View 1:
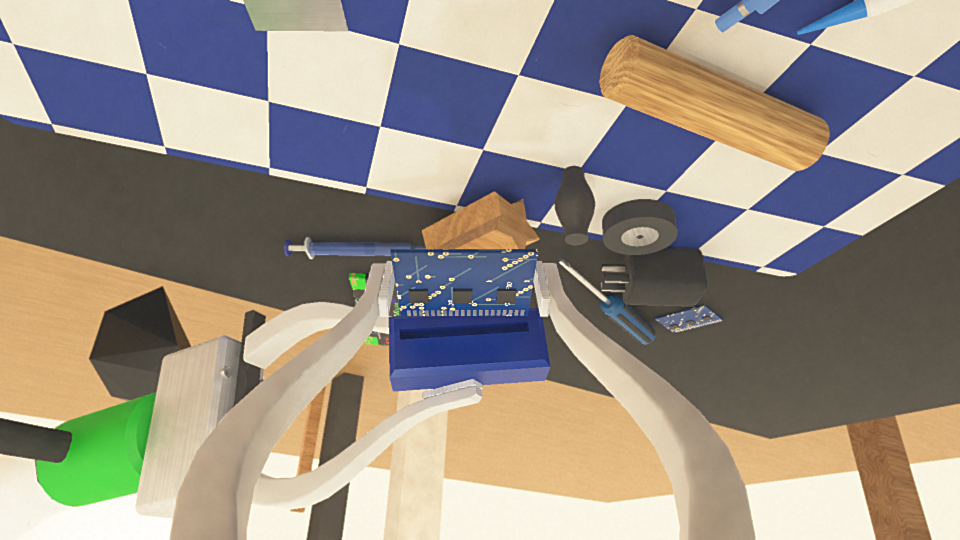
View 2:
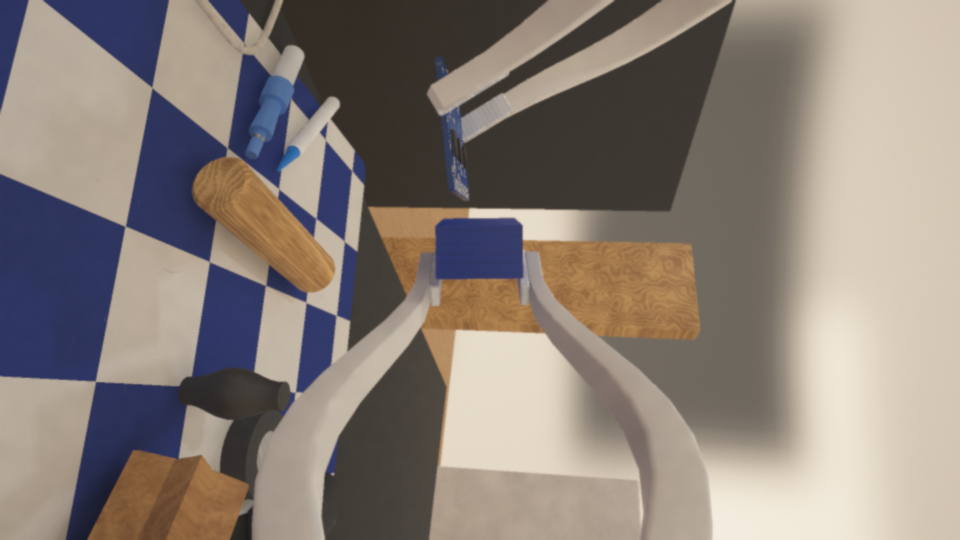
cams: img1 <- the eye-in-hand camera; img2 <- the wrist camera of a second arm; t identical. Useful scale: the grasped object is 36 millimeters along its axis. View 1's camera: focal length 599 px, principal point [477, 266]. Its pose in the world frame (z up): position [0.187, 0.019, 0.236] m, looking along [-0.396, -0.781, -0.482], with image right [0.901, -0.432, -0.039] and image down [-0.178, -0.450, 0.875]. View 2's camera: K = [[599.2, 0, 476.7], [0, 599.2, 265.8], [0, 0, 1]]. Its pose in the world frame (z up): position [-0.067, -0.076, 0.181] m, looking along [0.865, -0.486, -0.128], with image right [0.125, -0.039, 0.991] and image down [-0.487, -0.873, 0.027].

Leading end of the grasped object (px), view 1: [464, 314]
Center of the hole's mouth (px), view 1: [464, 330]
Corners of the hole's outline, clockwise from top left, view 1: [399, 329], [527, 321], [529, 331], [399, 339]
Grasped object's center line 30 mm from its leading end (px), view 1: [464, 262]
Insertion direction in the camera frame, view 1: [-0.04, 0.51, 0.86]
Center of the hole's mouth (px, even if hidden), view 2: [468, 222]
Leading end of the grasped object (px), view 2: [460, 196]
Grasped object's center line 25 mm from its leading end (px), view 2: [451, 113]
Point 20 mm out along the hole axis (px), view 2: [467, 156]
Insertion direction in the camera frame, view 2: [0.01, 1.00, 0.02]
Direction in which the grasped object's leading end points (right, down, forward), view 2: [0.10, 0.99, 0.04]
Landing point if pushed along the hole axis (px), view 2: [460, 222]
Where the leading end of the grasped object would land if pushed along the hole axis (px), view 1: [464, 324]

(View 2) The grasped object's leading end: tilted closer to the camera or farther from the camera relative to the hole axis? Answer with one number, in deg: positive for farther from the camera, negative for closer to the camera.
0.7

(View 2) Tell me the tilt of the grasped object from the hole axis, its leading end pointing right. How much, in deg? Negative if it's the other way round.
5.1

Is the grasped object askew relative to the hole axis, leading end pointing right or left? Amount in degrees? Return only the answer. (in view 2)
Right, 5.1 deg

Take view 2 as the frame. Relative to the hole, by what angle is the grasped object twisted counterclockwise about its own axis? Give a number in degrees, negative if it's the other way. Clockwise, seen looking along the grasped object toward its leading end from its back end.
-4.4

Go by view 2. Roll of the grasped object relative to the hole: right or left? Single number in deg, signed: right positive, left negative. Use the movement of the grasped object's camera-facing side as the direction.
-4.4
